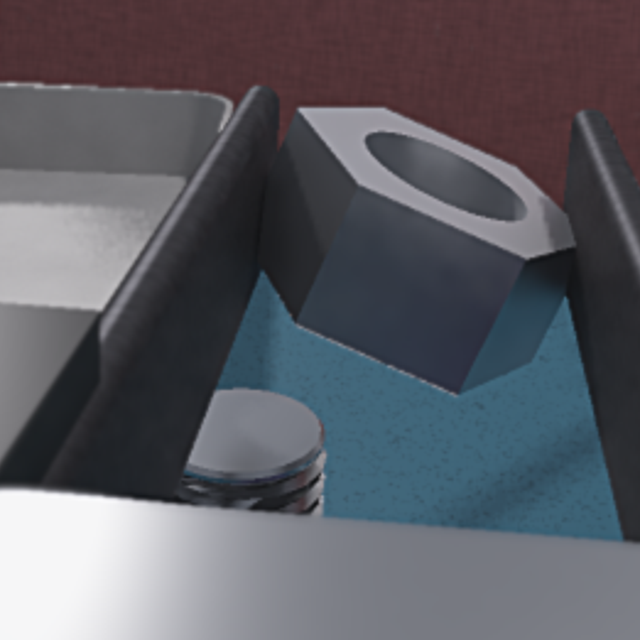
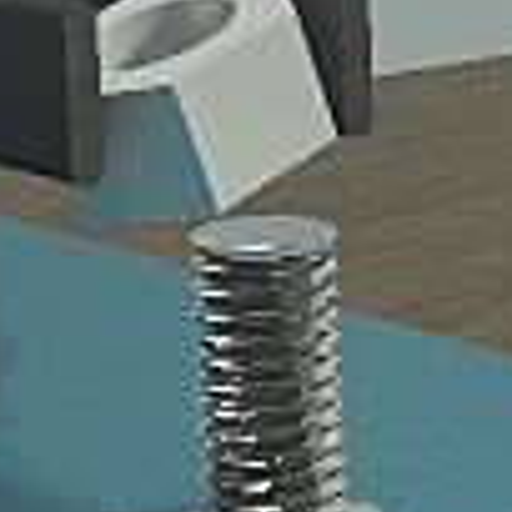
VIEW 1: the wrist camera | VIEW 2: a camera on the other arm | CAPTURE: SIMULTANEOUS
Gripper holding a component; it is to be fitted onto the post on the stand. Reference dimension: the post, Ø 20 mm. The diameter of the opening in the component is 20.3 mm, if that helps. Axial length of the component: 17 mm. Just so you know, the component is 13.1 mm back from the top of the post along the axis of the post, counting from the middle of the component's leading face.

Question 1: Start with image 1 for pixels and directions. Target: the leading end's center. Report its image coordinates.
(386, 301)

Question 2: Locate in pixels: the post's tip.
(240, 427)

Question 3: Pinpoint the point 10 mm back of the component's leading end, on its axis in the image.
(421, 227)

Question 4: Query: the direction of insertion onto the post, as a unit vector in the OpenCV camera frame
[-0.06, 0.97, 0.25]

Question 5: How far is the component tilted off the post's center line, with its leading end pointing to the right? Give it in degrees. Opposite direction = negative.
-20.3

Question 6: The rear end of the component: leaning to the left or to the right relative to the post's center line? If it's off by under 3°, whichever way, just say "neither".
Right

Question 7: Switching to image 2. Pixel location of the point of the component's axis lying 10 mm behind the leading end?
(175, 84)

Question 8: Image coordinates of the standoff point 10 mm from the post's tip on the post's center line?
(260, 155)

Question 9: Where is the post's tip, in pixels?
(263, 230)

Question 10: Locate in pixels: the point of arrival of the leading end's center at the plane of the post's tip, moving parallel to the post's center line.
(206, 260)

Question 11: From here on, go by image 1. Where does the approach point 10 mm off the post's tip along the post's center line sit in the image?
(243, 347)

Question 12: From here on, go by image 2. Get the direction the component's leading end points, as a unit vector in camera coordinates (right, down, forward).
[0.32, 0.87, 0.38]

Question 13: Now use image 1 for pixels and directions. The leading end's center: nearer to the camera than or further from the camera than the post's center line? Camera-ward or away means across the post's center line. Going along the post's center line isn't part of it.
Further

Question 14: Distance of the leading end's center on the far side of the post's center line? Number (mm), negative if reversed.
7

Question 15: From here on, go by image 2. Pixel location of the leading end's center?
(201, 156)

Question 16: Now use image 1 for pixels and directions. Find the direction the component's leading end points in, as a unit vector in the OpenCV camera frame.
[-0.40, 0.88, 0.24]

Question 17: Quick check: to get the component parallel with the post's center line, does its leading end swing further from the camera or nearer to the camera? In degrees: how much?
1.4° nearer

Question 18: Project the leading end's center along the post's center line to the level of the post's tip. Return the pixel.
(379, 402)

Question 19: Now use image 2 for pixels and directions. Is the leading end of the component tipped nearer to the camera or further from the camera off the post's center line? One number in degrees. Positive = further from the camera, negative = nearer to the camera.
12.6

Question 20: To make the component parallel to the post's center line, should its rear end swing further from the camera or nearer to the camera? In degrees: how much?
12.6° further

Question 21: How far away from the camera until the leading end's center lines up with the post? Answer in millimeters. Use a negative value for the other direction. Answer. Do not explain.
16
